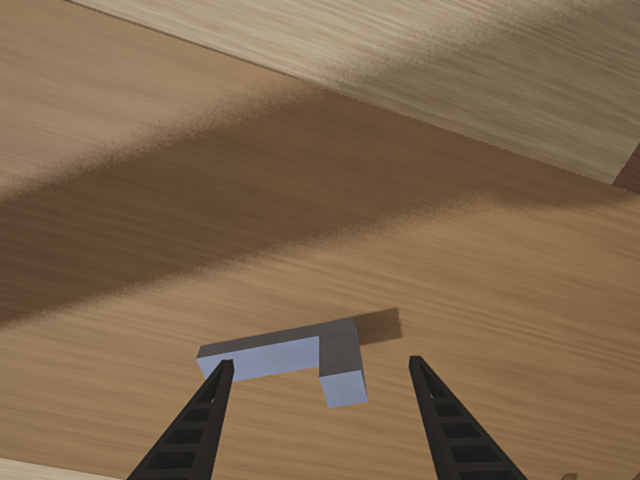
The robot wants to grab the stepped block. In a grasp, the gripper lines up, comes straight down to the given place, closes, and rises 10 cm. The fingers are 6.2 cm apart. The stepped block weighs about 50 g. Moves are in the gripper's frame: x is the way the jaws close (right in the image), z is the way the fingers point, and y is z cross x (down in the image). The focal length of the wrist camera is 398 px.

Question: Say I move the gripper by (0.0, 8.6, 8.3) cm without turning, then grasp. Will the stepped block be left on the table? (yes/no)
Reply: no

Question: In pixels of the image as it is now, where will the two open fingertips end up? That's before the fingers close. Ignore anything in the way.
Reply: (272, 373) and (369, 371)

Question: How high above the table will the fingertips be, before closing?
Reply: 2.5 cm
